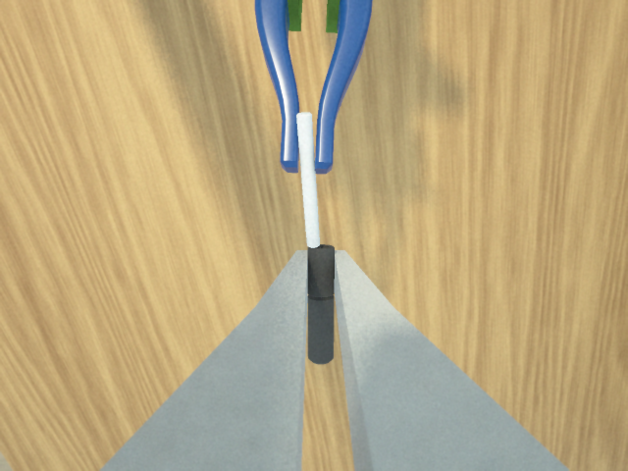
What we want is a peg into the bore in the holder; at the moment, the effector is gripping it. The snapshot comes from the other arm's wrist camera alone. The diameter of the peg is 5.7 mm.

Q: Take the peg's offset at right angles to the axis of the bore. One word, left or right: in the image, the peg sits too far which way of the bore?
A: left

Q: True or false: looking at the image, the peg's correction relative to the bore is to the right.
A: True

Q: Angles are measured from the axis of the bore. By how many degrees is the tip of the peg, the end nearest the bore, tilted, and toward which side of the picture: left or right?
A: 3° to the right

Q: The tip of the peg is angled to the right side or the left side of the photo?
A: It is angled to the right side.

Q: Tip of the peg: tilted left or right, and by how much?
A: Right by 3°

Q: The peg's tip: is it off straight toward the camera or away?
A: Away, by 19°.
